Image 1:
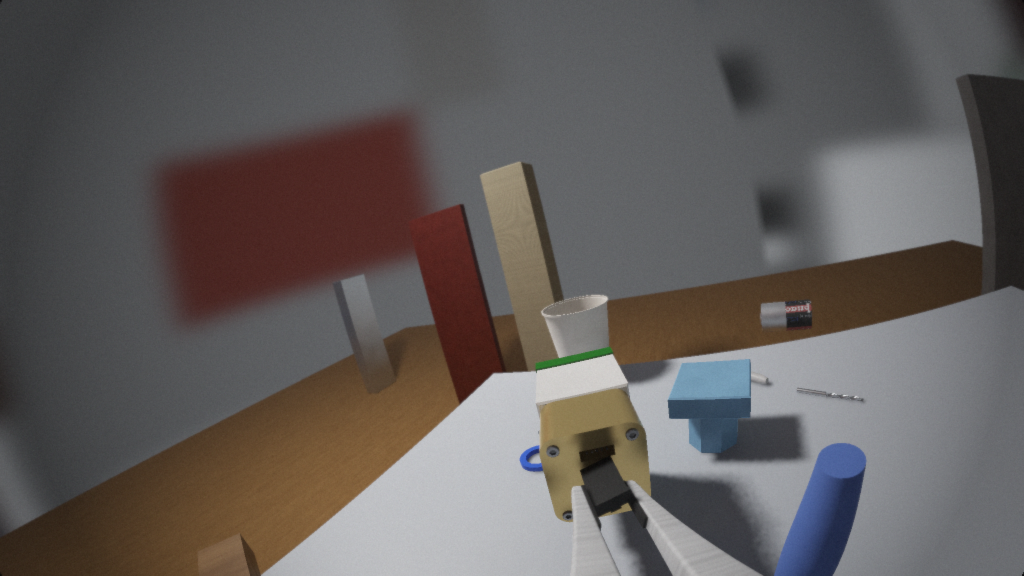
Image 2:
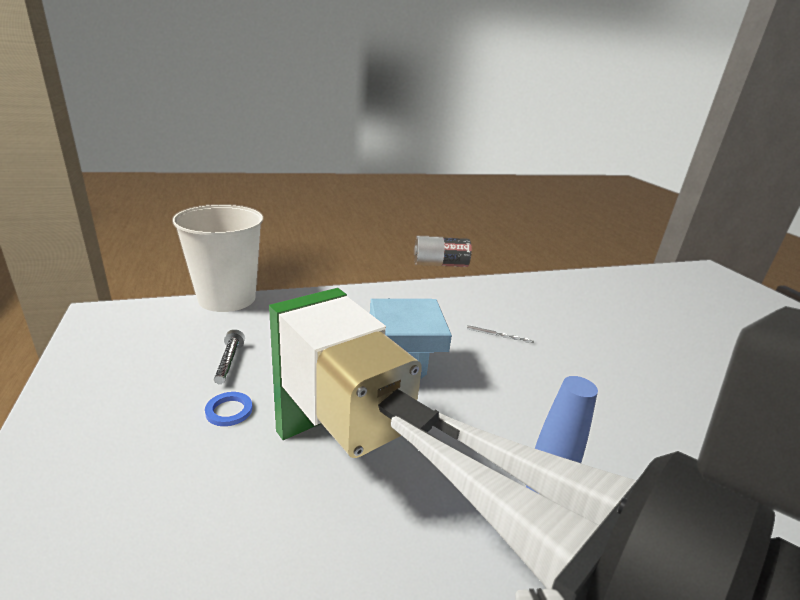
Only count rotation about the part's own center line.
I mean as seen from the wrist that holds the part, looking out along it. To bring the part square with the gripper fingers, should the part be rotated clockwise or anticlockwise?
clockwise
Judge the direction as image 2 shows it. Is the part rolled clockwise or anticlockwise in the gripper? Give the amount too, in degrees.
anticlockwise, 28°
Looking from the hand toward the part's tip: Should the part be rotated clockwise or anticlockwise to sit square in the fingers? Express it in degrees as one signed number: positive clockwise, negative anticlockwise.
28
